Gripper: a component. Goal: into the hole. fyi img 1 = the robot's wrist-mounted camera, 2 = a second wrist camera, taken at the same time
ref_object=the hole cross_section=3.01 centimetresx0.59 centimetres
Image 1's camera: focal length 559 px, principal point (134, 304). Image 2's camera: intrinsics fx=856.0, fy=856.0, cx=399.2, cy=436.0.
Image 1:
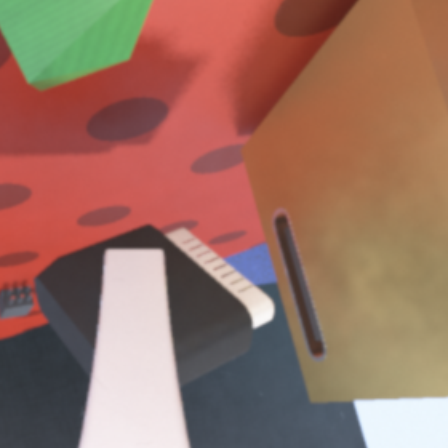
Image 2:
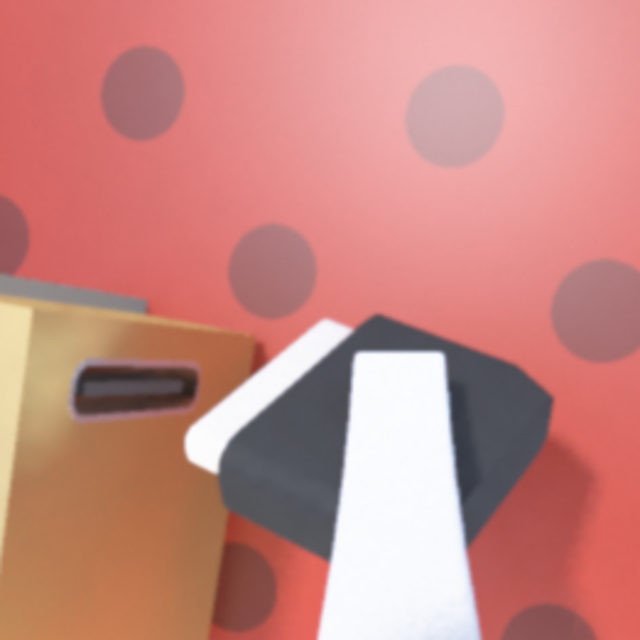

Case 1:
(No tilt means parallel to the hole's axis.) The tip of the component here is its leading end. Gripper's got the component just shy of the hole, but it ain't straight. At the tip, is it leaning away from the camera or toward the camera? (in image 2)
Away
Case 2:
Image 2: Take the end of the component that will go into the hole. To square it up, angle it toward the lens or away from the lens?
Toward the lens
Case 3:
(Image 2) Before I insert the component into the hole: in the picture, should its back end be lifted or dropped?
Lifted
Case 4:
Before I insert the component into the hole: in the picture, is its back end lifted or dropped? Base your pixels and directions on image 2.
Dropped
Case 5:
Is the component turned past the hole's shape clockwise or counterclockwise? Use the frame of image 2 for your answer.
counterclockwise
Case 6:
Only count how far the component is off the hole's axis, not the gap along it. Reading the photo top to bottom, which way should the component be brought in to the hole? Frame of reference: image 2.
Toward the bottom
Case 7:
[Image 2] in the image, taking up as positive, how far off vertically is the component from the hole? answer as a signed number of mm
+3.5 mm
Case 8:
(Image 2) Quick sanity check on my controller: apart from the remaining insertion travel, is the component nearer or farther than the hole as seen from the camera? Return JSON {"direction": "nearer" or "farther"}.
{"direction": "farther"}
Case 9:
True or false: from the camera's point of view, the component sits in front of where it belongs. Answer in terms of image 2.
False
